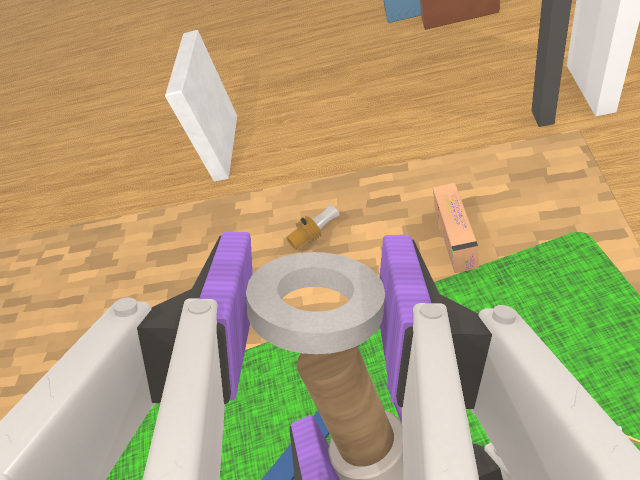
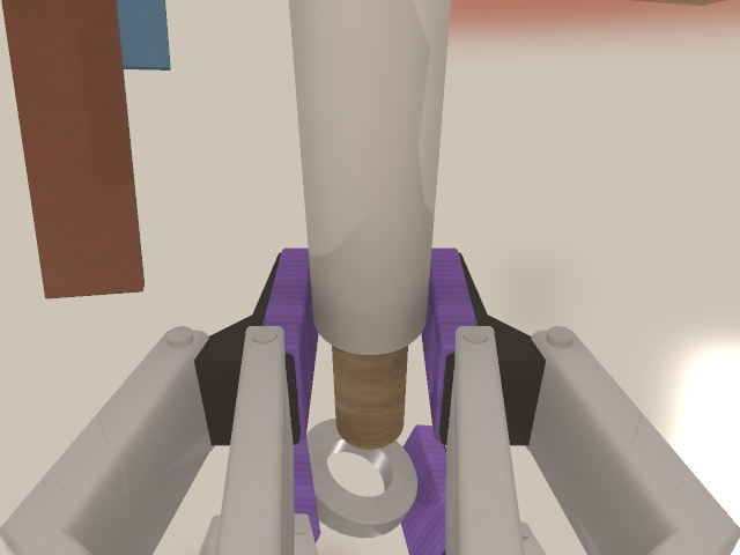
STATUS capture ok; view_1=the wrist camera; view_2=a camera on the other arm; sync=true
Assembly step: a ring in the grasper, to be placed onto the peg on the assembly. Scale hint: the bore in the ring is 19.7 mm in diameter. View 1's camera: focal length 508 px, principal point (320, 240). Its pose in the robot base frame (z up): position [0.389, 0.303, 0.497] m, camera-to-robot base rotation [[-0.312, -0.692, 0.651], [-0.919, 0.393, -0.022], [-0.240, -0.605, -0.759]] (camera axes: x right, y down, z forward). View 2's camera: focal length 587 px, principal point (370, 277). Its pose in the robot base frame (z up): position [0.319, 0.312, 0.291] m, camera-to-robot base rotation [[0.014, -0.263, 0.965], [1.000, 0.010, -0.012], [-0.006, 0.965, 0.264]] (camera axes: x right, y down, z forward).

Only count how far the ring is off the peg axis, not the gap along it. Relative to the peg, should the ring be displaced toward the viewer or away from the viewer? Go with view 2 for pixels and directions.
Away from the viewer
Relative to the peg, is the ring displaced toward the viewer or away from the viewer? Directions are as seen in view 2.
Toward the viewer
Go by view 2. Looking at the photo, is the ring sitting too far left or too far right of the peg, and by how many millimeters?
Too far left, 2.7 mm
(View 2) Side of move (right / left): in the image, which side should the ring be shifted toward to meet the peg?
Right
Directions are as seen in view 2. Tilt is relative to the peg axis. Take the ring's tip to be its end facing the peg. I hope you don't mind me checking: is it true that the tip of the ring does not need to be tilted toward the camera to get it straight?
No
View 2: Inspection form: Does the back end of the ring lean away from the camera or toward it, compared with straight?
The back end leans 5° toward the camera.
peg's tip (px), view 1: (326, 355)
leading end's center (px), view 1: (315, 308)
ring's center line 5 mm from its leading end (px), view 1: (315, 292)
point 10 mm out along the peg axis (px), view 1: (314, 329)
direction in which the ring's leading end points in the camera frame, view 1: [-0.02, 0.87, 0.50]
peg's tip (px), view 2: (370, 420)
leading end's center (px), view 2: (360, 466)
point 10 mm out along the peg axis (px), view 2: (370, 444)
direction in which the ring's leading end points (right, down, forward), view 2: [0.35, -0.79, -0.50]
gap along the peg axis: 17.4 mm
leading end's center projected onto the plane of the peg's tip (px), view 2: (359, 426)
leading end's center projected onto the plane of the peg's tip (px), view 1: (337, 356)
